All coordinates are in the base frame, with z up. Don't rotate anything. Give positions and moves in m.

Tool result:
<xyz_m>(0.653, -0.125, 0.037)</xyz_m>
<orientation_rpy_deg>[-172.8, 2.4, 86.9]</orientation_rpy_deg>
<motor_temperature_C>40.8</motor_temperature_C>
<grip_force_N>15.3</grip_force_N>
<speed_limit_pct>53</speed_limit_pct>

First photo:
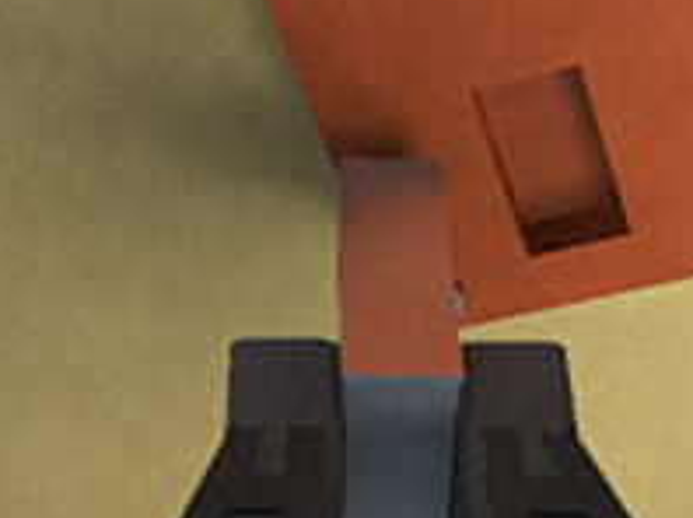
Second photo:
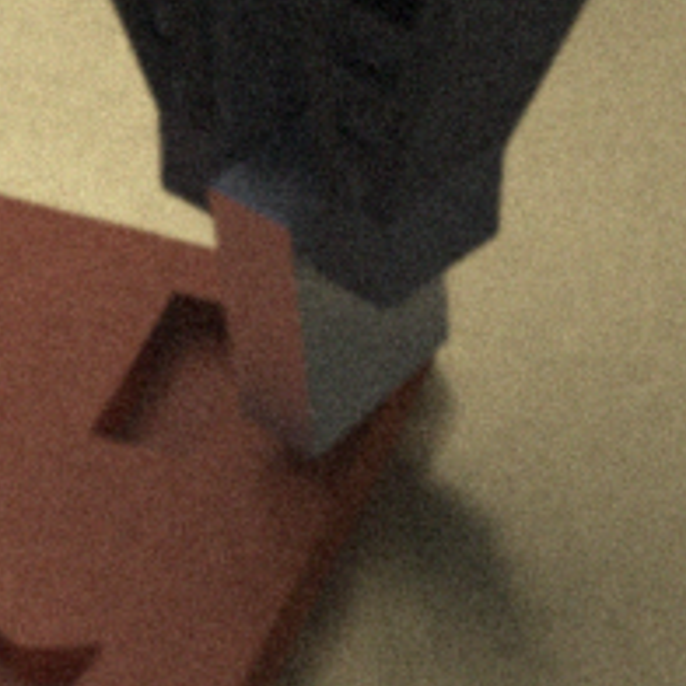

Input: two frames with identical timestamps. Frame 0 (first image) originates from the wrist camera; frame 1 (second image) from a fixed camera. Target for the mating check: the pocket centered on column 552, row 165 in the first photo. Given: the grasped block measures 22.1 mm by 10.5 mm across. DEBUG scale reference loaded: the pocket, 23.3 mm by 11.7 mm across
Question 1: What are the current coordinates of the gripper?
(0.653, -0.125, 0.037)
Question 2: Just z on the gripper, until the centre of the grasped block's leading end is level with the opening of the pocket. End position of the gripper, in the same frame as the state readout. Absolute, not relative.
(0.653, -0.125, 0.033)
